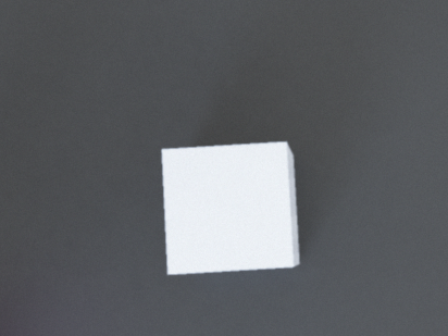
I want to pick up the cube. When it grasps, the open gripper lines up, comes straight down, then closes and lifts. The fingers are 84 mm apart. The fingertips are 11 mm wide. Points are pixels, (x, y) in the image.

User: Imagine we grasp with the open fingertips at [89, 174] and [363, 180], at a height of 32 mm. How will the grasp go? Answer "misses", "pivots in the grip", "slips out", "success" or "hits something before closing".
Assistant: success
